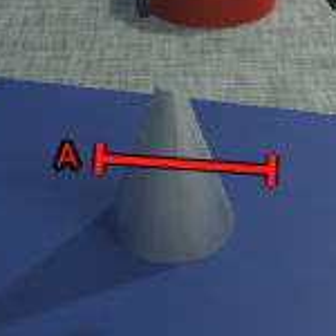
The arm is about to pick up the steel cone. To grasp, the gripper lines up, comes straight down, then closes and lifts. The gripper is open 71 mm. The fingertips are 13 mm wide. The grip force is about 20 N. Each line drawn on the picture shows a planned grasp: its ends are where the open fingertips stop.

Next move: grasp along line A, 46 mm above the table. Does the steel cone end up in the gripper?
No.
